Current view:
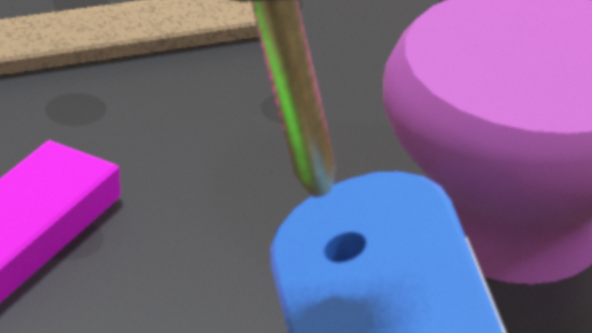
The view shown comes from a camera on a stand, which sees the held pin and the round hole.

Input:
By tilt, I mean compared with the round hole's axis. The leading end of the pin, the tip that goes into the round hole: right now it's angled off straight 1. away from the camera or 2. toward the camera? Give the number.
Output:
2

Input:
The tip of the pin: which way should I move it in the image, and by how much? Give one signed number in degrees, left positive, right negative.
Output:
-7°

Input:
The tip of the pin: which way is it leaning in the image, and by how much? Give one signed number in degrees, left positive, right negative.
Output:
7°

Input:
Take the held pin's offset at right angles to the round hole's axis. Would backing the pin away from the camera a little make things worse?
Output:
No
